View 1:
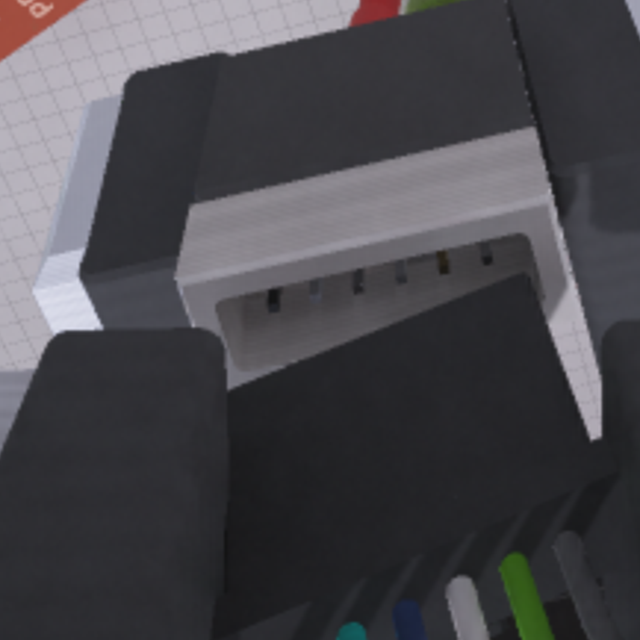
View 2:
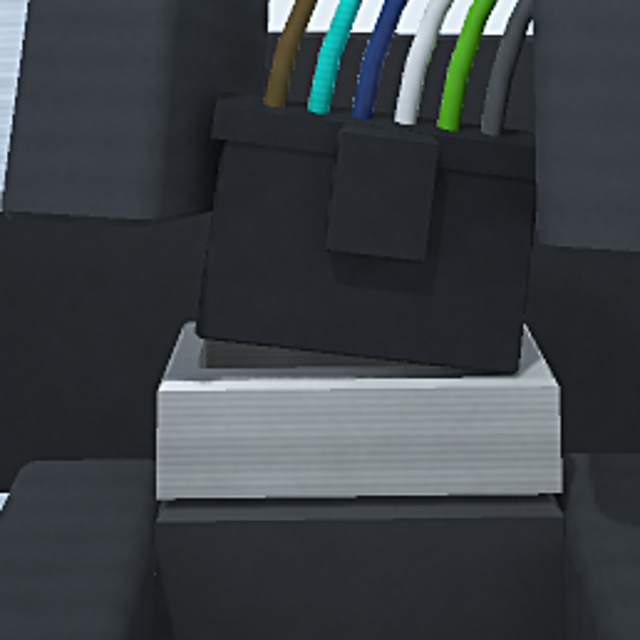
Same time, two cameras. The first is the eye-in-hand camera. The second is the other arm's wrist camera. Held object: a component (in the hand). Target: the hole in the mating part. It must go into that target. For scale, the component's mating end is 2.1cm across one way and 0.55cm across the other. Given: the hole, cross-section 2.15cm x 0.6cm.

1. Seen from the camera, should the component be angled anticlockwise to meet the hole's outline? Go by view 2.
No
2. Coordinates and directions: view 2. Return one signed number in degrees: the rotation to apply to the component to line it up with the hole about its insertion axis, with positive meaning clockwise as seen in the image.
3
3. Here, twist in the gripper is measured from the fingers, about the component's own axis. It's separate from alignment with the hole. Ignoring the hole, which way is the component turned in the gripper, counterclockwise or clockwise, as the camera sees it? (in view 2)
It's turned counterclockwise in the gripper.
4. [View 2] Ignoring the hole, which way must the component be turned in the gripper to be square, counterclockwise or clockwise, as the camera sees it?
It must be turned clockwise in the gripper.
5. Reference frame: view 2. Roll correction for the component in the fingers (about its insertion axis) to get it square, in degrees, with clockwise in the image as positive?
17°
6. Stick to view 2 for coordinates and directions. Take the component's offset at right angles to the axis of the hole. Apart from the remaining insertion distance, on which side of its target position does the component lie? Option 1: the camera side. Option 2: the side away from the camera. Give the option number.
1
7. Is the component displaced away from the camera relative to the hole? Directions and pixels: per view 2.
No
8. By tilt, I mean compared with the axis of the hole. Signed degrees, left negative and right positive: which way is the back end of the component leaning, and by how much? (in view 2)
+8°
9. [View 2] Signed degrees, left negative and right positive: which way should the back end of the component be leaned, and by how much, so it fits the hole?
-8°
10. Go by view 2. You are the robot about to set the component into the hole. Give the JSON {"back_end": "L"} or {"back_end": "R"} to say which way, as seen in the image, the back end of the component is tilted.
{"back_end": "R"}
